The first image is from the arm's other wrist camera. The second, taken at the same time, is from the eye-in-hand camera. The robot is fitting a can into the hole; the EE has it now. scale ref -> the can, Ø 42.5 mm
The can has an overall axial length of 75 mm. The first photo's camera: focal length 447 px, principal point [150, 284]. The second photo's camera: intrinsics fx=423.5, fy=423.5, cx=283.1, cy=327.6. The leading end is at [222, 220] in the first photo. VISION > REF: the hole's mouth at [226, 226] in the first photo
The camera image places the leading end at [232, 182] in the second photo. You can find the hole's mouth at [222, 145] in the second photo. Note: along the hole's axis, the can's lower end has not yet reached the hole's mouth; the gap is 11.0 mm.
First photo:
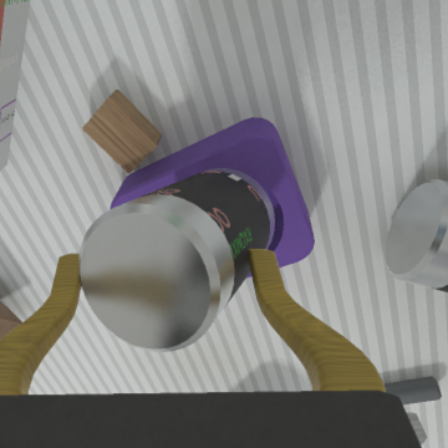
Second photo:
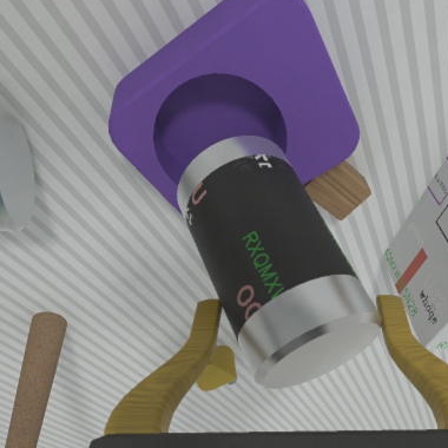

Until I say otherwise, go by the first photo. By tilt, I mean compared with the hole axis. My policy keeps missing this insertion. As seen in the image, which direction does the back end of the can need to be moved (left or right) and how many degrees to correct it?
Right, 15.0 degrees

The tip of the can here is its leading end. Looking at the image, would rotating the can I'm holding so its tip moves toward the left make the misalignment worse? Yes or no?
No

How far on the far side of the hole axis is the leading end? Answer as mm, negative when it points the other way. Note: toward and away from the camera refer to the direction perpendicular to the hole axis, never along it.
-8.5

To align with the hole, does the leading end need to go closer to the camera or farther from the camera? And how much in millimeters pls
farther, 8.5 mm

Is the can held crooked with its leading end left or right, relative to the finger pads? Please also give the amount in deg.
right, 23.7°

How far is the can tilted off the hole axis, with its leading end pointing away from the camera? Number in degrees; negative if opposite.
13.3

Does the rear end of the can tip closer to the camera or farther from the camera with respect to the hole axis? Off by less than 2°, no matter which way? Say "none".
closer

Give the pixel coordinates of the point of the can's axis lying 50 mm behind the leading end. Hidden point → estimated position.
[176, 256]

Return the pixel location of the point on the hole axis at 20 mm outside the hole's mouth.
[224, 250]

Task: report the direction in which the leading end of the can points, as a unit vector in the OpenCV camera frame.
[0.42, -0.34, 0.84]

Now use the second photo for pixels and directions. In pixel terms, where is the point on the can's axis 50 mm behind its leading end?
[288, 291]

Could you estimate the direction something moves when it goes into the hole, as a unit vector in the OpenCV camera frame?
[-0.16, -0.78, 0.61]

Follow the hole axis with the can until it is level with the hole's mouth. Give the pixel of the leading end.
[229, 166]

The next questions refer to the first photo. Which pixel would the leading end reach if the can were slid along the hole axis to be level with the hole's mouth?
[223, 208]

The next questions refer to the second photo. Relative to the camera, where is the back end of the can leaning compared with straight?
Away from the camera

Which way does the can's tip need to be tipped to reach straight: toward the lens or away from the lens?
Away from the lens, by 13.4°.
